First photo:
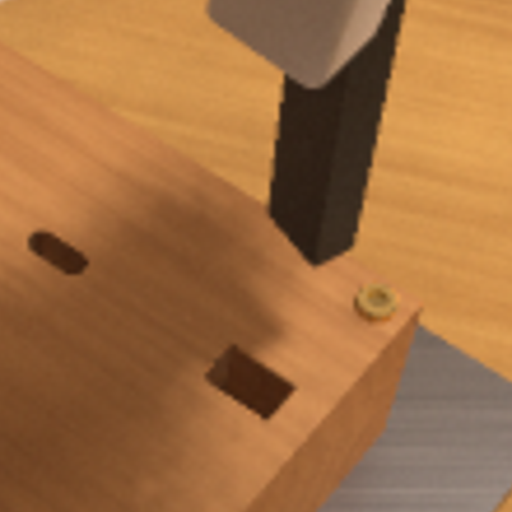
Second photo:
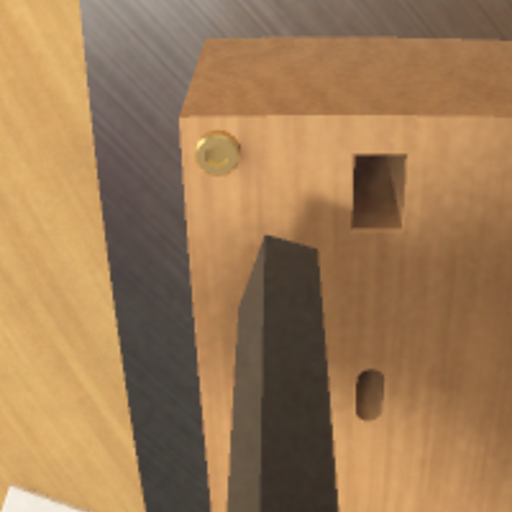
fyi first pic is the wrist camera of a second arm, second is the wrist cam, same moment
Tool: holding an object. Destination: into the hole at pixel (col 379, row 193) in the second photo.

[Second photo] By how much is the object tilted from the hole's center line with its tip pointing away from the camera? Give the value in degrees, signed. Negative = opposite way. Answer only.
0
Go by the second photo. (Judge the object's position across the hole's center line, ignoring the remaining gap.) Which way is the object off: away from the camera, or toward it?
away
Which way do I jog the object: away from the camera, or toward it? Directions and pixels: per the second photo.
toward
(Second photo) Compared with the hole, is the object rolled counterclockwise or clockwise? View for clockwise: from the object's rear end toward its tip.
Clockwise
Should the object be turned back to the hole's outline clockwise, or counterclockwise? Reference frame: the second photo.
counterclockwise
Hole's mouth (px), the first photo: (248, 381)
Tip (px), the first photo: (310, 230)
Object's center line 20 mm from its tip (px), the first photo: (324, 144)
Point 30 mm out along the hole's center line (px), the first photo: (265, 269)
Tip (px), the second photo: (277, 279)
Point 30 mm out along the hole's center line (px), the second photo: (398, 300)
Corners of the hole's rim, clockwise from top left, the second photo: (354, 155), (406, 155), (402, 229), (352, 229)
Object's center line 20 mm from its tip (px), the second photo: (277, 370)
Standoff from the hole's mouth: 21.5 mm
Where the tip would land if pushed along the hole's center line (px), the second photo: (280, 205)
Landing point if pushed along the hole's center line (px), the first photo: (294, 311)
